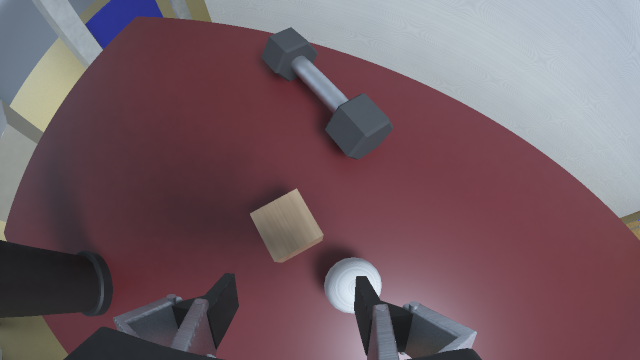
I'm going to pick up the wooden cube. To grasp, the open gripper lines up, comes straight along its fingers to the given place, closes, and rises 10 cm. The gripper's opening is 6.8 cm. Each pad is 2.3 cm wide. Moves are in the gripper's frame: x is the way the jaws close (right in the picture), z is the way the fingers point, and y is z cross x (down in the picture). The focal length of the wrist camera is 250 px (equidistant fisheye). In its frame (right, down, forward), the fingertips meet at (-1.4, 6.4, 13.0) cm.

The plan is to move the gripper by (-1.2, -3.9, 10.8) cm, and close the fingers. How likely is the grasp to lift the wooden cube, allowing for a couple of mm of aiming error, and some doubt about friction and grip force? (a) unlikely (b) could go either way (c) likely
b

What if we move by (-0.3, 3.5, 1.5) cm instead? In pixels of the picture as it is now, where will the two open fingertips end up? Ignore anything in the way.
(245, 321) and (344, 324)

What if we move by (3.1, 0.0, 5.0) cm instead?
(295, 259) and (385, 258)

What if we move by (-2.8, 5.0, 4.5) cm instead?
(227, 311) and (309, 316)
